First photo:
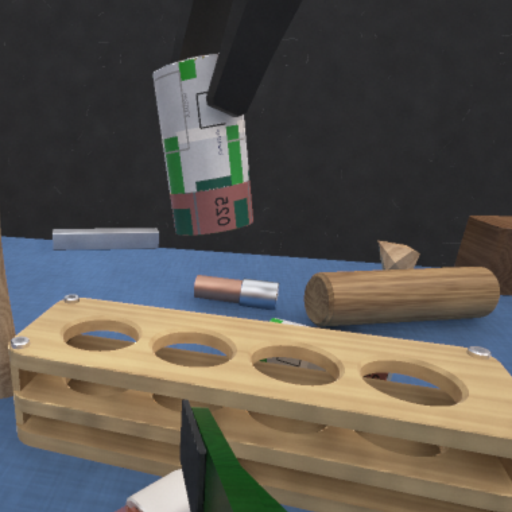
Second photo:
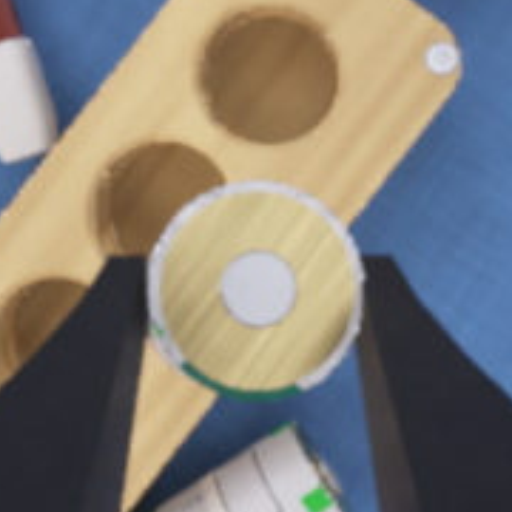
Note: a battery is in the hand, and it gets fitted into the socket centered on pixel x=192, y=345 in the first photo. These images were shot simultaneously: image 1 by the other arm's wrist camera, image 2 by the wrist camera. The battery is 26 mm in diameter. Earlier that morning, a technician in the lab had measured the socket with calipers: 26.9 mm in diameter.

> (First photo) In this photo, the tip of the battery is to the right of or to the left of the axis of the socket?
Right

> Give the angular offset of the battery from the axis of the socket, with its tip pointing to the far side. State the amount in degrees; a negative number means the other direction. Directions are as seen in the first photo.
-3.8

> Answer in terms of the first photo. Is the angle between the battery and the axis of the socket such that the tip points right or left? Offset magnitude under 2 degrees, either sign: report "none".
Right

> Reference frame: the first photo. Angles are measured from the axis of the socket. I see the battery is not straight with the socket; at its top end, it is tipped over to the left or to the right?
It is tipped to the left.

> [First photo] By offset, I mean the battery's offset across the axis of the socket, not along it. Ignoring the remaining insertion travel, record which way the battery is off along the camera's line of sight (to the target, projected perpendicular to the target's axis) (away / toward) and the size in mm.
Away, 17.8 mm

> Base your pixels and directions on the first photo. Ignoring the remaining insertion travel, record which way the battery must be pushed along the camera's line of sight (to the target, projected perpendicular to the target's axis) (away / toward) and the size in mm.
Toward, 17.8 mm

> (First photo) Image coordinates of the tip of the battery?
[213, 227]

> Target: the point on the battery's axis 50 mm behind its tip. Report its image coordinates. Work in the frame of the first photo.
[194, 64]

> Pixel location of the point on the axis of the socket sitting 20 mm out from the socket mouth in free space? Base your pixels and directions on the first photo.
[196, 289]

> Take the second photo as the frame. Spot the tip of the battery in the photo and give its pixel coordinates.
[220, 300]

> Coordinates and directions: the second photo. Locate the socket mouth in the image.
[162, 211]

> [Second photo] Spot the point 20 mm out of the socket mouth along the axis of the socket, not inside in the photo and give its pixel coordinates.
[149, 216]

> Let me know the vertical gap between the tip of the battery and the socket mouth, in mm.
36.2 mm

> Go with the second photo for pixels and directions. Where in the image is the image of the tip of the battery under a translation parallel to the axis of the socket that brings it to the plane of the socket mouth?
[233, 277]

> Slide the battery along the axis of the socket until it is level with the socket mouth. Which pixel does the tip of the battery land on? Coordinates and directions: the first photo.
[205, 325]
